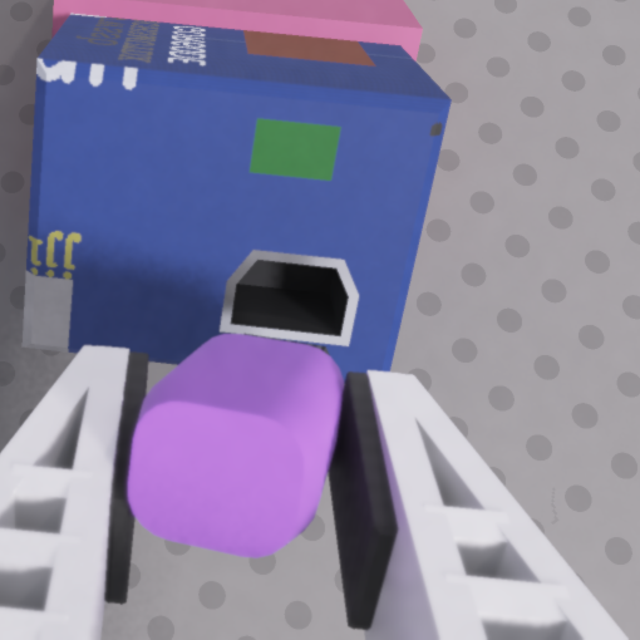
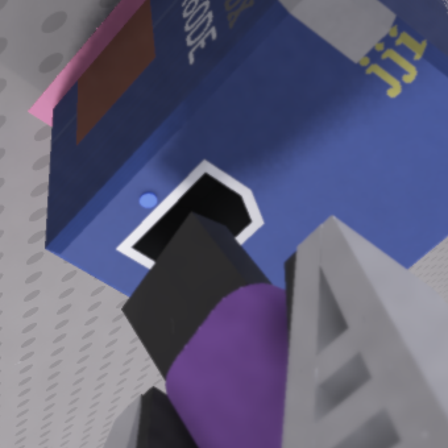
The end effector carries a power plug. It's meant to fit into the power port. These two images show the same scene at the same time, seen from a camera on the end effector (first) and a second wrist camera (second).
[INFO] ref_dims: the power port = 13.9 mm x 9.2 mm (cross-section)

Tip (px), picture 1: (280, 375)
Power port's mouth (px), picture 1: (291, 297)
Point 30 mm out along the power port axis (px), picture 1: (315, 428)
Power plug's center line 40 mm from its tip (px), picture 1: (213, 478)
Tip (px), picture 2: (183, 270)
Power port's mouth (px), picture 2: (196, 229)
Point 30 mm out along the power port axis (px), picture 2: (221, 421)
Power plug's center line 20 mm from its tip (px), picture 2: (274, 396)
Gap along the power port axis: 12.2 mm
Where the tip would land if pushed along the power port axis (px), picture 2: (176, 202)
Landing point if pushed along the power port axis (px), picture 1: (273, 327)
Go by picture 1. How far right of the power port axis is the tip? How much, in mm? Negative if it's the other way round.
-2.8
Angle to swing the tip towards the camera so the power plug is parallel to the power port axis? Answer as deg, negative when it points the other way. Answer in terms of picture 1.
19.3
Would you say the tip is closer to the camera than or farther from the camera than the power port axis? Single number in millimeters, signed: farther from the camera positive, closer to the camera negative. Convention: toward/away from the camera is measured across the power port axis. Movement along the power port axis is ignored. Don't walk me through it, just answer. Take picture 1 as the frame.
3.8
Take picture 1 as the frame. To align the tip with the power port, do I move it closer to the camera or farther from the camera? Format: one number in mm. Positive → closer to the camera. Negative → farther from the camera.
3.8
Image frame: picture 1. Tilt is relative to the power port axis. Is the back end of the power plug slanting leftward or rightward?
It slants leftward.
